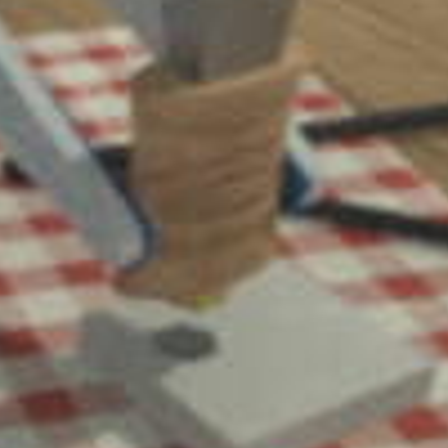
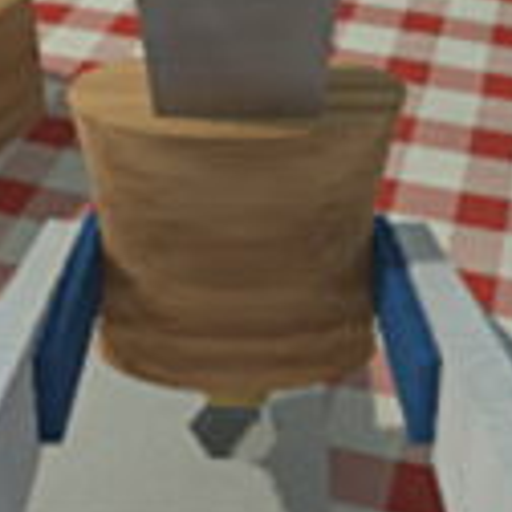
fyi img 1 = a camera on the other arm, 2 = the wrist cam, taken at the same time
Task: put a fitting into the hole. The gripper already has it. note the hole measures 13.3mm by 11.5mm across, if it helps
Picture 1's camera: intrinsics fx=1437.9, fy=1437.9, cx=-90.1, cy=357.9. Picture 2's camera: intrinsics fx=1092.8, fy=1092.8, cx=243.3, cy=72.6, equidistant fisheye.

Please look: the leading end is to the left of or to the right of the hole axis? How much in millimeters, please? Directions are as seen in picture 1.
0.0 mm
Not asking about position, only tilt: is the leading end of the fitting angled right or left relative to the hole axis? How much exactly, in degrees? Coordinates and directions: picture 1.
0°
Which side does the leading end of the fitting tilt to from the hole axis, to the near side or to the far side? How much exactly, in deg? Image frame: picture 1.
0°
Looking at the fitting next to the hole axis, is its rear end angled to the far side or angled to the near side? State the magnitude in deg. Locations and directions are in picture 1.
0°
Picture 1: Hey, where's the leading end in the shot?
[191, 293]
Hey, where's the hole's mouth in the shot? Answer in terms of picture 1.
[185, 342]
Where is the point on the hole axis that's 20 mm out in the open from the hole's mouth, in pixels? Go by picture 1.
[197, 249]
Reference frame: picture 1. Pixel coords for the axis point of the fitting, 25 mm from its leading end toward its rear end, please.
[207, 169]
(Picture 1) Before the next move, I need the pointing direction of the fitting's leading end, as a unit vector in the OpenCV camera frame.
[0.01, 0.81, 0.58]
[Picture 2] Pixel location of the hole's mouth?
[236, 426]
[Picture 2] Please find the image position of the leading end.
[236, 375]
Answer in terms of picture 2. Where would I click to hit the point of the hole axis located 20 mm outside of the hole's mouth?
[236, 325]
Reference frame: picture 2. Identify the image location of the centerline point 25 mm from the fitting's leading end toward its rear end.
[236, 230]
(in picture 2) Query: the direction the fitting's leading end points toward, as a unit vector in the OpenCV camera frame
[-0.01, 0.84, 0.55]
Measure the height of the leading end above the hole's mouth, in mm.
10.7
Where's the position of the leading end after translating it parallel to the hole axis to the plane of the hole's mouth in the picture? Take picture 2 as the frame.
[236, 426]
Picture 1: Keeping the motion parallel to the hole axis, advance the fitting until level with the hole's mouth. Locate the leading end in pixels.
[185, 342]
